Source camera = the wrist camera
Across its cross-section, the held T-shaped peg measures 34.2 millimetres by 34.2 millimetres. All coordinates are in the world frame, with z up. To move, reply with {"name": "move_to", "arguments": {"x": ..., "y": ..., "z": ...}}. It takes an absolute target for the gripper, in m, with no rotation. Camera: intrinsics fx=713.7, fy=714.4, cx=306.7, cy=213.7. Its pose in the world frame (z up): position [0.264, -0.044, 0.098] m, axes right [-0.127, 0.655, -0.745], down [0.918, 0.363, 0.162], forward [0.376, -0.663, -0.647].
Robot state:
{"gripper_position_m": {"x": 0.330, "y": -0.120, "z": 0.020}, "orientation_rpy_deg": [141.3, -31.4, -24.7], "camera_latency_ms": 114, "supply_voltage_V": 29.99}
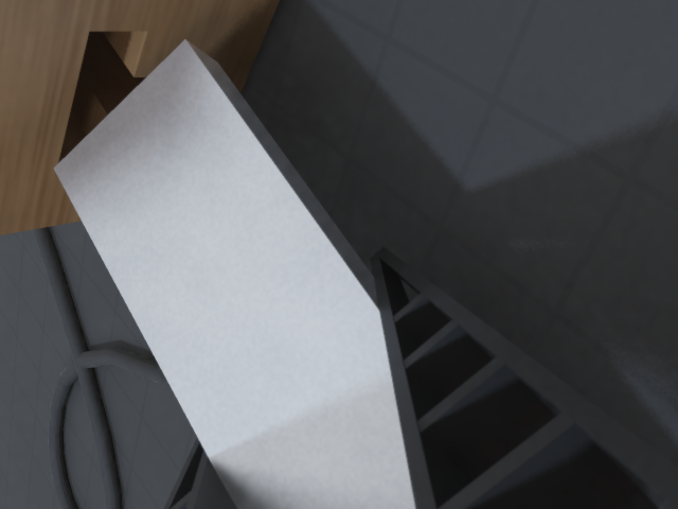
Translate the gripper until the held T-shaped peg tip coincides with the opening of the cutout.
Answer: {"name": "move_to", "arguments": {"x": 0.326, "y": -0.129, "z": 0.020}}
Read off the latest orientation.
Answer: [141.3, -31.4, -24.7]
